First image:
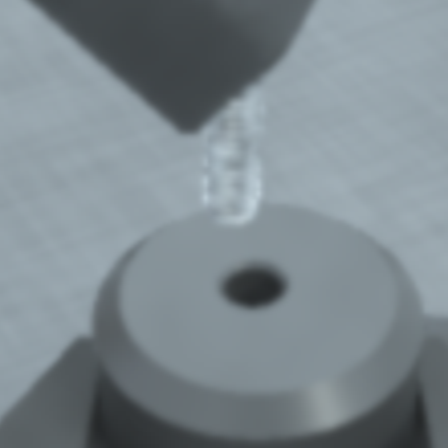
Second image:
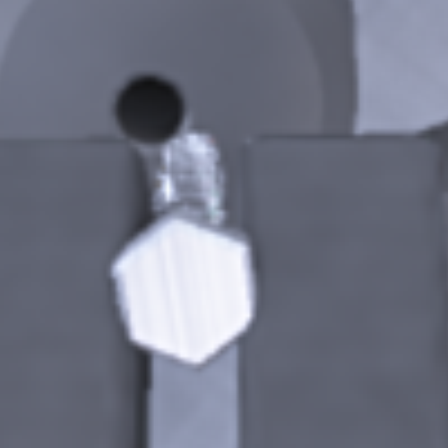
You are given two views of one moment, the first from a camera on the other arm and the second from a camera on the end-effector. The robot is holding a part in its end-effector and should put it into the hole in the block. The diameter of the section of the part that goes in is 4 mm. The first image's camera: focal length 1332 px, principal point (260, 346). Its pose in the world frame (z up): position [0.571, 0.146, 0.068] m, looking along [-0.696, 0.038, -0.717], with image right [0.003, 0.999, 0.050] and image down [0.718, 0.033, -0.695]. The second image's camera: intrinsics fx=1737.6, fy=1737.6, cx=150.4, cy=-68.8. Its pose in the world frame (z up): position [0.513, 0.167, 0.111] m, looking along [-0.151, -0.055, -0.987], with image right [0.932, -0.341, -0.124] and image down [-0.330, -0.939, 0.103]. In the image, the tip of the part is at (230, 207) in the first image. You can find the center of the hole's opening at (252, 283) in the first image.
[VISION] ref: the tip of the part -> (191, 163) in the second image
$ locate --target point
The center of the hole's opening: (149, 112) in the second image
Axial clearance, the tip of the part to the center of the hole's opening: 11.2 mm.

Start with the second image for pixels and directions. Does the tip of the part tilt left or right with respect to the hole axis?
Left

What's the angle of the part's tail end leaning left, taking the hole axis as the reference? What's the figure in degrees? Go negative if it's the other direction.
-3

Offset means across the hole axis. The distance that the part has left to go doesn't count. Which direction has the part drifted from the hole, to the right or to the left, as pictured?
It has drifted to the right.

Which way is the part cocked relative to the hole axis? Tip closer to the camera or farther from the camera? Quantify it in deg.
6° farther

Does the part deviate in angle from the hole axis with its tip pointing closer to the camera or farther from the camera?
Farther
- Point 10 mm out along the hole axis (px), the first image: (252, 188)
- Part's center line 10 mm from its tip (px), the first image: (235, 104)
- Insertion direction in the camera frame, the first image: [0.00, 0.70, 0.72]
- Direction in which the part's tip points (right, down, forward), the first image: [-0.05, 0.62, 0.78]
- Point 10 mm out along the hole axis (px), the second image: (131, 152)
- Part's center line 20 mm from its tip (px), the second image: (188, 242)
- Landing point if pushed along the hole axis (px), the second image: (205, 117)
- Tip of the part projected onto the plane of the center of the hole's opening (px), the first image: (233, 314)
